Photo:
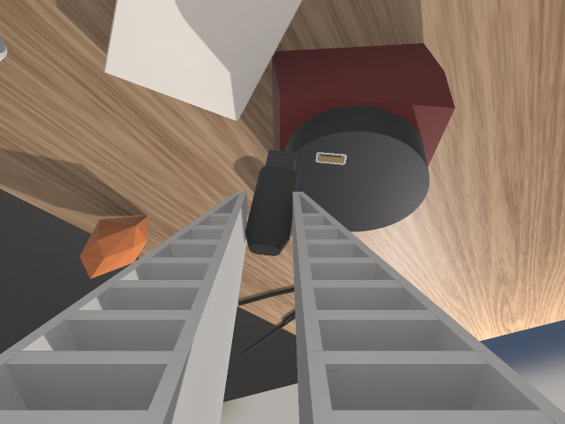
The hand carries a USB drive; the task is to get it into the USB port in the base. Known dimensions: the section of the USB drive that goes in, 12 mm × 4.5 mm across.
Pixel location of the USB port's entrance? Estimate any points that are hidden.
[331, 158]

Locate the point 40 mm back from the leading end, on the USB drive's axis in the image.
[268, 228]

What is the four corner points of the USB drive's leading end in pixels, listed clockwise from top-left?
[268, 149], [296, 151], [296, 159], [269, 157]

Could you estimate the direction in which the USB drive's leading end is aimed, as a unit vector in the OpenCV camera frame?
[0.13, -0.79, 0.61]

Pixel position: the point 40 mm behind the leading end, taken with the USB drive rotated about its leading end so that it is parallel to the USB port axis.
[268, 228]

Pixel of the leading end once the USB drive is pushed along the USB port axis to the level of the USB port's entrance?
[285, 141]

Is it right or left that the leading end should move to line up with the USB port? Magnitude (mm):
Right, 21.9 mm

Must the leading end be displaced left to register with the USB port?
No

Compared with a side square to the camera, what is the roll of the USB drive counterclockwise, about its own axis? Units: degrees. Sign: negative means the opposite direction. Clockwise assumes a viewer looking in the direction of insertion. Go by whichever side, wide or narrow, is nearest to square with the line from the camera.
8

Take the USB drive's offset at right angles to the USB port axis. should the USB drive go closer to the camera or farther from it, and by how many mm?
farther from the camera, 7.3 mm

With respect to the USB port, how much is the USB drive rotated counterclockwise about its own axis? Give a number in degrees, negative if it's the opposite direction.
0

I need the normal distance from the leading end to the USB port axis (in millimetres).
23.0 mm
